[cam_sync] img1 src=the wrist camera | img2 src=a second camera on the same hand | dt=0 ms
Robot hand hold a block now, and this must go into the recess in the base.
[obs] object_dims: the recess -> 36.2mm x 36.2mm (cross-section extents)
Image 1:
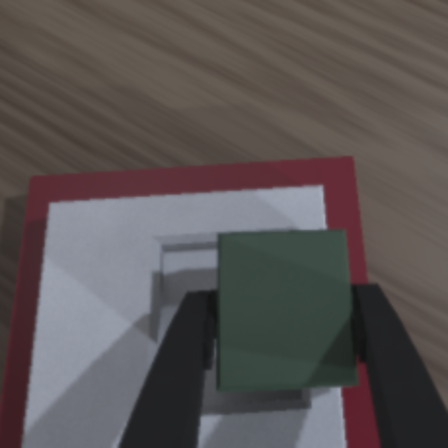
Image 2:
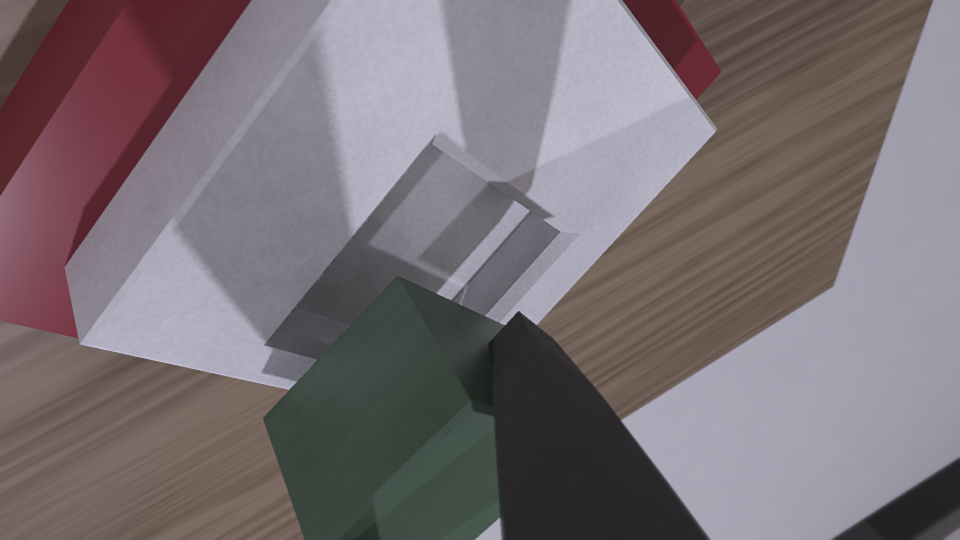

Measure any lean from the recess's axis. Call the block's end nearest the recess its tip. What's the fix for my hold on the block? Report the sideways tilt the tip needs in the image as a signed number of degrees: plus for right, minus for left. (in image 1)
2.9°
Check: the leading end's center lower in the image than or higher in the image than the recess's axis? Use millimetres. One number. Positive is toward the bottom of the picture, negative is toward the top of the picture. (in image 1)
0.0
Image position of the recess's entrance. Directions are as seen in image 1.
(227, 317)
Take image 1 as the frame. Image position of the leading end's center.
(280, 315)
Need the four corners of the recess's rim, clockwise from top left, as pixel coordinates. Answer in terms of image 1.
(159, 243), (292, 235), (302, 399), (154, 409)
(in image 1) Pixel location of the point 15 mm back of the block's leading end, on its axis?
(282, 308)
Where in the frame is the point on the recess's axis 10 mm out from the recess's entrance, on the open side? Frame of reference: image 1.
(224, 313)
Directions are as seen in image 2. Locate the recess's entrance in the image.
(436, 284)
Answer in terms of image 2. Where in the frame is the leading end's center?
(396, 367)
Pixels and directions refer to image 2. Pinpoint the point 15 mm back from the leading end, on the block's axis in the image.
(435, 441)
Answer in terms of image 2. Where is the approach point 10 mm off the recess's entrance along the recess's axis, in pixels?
(466, 324)
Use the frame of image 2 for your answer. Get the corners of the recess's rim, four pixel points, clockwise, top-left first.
(436, 150), (567, 238), (436, 382), (282, 338)
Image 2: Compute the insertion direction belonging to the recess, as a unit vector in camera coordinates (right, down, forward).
[-0.48, -0.61, 0.62]
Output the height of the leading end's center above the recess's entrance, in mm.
5.7 mm
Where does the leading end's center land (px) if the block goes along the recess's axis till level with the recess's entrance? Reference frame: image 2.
(381, 343)
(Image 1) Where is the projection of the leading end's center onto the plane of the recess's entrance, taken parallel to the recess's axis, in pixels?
(280, 317)
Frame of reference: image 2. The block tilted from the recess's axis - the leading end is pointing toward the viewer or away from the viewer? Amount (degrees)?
Toward, 1.3°
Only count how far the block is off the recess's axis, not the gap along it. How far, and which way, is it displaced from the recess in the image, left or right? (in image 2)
12.8 mm left
